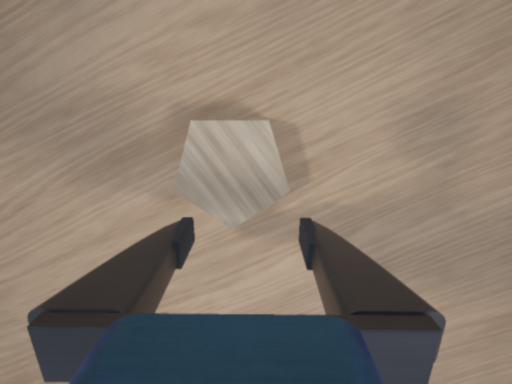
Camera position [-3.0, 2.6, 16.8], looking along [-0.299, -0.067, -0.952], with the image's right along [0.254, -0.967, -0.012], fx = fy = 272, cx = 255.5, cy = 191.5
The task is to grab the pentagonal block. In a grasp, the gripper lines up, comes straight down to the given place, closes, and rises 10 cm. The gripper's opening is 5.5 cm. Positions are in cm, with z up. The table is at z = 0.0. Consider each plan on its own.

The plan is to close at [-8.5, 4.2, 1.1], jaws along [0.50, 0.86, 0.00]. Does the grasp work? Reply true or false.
true

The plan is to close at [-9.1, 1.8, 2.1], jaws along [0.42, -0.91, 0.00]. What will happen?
It slips out as the fingers close.

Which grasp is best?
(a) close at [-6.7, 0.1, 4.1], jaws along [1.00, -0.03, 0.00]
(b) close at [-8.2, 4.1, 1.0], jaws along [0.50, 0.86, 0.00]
(b)

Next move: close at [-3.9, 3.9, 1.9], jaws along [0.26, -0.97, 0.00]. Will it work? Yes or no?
Yes

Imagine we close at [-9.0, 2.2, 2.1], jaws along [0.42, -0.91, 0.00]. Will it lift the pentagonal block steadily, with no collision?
No.

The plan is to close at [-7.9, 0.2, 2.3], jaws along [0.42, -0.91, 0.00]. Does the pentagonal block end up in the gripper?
No.

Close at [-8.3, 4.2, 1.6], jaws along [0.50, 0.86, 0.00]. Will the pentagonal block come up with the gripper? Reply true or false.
true
